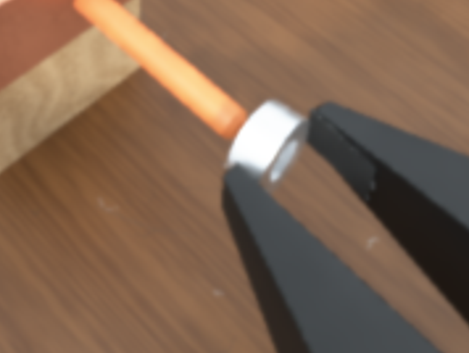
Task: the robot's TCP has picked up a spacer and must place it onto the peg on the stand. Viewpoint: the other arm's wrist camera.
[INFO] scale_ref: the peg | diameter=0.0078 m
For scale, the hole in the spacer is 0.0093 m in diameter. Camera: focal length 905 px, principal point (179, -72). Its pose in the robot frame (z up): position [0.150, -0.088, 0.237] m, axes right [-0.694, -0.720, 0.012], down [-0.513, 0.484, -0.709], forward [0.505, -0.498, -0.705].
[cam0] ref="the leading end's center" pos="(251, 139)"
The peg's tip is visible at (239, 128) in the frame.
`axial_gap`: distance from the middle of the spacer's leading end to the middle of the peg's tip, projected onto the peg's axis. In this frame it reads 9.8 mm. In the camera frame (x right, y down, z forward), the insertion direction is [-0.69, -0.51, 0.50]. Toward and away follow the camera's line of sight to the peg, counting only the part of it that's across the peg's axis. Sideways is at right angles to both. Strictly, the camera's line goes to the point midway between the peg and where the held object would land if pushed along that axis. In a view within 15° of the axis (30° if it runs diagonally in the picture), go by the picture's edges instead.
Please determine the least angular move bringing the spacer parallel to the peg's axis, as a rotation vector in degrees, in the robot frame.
[0, -1, -7]
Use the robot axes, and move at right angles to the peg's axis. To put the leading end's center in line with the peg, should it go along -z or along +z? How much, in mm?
-z, 16 mm
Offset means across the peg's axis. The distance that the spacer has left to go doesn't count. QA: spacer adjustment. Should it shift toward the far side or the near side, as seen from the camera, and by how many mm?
Far side, 17 mm
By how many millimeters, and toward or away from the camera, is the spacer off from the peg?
17 mm toward the camera.
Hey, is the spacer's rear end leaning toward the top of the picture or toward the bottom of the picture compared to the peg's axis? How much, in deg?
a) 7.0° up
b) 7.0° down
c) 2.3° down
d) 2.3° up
a
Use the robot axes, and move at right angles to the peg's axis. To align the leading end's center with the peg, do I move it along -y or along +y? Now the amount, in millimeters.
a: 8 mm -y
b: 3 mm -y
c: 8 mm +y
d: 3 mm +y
a
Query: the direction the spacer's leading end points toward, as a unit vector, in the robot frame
[0.99, 0.13, -0.01]
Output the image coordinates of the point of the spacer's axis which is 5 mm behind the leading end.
(271, 152)
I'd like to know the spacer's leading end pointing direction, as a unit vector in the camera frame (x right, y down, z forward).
[-0.78, -0.44, 0.45]
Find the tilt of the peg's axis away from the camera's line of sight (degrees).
70.4°
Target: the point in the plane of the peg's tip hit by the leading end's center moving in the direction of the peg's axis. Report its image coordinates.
(218, 110)
